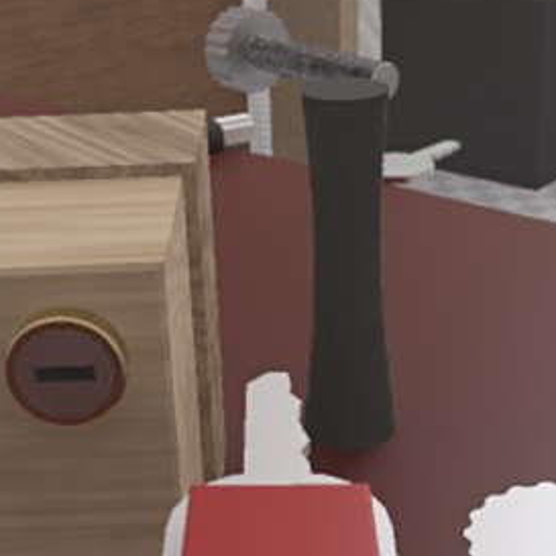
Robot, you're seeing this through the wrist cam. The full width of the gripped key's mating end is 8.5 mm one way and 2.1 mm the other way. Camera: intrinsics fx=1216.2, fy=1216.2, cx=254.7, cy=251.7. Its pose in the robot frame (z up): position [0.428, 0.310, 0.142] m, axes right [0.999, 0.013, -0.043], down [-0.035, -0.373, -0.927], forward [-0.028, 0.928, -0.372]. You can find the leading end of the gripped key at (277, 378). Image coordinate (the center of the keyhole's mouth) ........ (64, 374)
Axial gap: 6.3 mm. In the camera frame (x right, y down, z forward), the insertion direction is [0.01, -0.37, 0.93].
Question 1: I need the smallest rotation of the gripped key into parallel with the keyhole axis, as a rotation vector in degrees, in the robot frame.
[-4, 0, 0]
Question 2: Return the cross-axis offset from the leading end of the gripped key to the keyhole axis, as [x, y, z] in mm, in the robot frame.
[-31.5, 0.0, -1.4]
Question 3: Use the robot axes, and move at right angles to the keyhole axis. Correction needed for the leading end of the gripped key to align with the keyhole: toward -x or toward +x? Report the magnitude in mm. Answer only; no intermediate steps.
-x, 31 mm
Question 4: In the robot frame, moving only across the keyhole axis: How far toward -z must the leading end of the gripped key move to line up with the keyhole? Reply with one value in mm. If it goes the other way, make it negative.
1
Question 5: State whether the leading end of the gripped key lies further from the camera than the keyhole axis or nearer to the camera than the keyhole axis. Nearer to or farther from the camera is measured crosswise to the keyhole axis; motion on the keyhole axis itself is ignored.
nearer
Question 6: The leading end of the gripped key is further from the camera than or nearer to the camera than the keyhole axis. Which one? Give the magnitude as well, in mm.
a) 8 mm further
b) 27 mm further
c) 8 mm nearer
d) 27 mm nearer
c
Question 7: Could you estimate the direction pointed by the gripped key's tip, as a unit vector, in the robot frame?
[0.00, 1.00, 0.07]
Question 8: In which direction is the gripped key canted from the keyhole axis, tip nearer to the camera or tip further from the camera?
nearer
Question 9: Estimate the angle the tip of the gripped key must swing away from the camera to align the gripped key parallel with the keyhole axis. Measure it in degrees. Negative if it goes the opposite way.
4
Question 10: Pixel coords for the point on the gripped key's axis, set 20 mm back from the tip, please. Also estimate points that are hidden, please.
(278, 462)
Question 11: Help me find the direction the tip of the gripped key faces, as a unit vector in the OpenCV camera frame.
[0.01, -0.43, 0.90]
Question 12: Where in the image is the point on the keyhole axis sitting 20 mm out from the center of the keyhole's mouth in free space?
(40, 444)
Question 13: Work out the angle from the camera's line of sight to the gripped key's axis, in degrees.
32°
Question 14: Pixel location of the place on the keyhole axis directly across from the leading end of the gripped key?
(57, 394)
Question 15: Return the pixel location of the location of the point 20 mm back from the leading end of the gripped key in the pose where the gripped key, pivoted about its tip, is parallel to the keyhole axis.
(278, 453)
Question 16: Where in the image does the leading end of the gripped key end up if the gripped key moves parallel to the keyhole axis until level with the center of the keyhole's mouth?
(277, 358)
